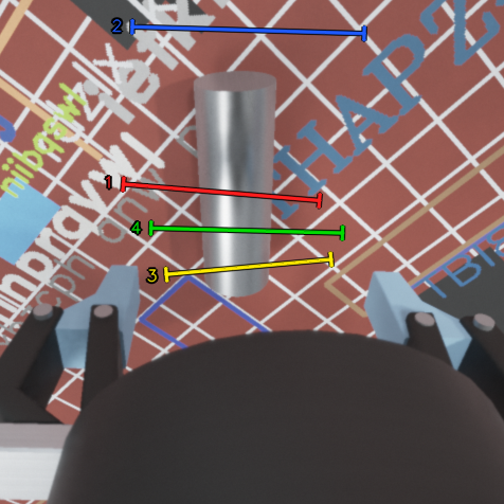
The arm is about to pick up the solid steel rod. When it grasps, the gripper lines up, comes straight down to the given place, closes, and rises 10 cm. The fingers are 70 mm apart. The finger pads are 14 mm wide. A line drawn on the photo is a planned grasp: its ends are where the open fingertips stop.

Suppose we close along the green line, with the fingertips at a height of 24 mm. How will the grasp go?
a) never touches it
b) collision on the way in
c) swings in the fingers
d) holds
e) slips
e
